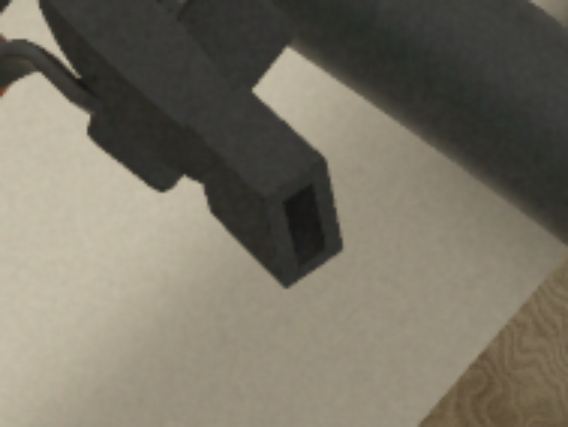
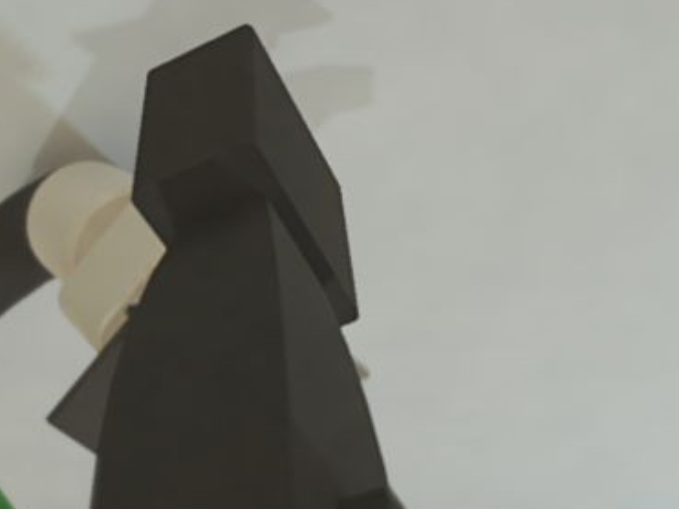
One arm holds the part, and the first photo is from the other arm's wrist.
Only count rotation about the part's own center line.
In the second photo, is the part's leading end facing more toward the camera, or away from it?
Away

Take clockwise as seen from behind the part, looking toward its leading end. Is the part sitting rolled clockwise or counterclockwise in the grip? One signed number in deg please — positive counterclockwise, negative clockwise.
26.7
